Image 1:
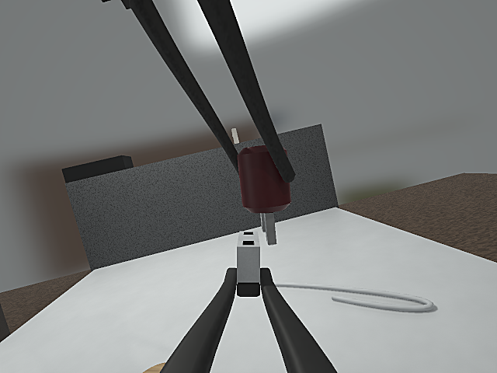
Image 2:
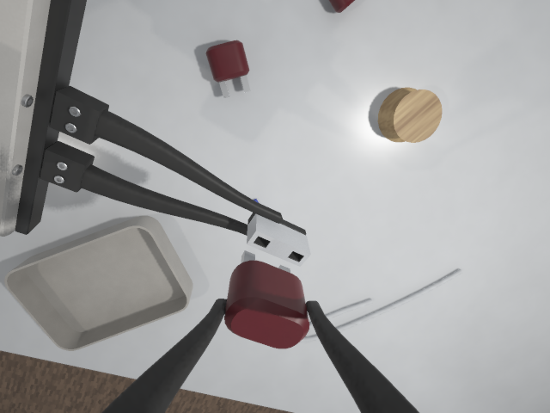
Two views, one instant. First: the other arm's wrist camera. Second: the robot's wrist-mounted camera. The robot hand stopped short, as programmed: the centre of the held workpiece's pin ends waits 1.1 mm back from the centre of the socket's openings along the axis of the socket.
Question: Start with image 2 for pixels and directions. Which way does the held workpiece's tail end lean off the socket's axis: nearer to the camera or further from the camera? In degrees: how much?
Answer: 7.1° nearer
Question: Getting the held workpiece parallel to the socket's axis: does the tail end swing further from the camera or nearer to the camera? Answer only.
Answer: Further
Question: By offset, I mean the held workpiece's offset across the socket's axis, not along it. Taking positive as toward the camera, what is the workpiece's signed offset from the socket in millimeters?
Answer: -7 mm
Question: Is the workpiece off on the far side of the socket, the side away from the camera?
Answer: Yes
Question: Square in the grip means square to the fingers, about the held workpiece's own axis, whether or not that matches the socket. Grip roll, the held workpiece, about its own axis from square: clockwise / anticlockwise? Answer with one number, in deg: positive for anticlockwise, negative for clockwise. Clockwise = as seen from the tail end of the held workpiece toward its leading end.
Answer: -26.2
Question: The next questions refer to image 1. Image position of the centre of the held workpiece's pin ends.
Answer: (268, 236)
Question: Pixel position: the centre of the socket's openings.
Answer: (248, 237)
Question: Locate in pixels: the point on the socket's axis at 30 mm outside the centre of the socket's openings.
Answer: (248, 180)
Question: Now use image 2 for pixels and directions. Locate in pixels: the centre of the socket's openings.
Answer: (279, 249)
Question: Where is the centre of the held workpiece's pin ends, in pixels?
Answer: (266, 261)
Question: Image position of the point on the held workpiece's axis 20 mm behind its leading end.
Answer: (266, 286)
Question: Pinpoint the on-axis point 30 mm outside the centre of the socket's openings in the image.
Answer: (283, 293)
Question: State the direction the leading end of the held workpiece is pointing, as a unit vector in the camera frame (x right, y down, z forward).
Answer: [-0.04, -0.44, 0.90]
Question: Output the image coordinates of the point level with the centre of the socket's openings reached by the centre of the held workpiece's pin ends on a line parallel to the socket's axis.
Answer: (266, 260)
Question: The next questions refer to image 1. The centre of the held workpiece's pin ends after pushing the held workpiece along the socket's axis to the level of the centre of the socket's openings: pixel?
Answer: (268, 238)
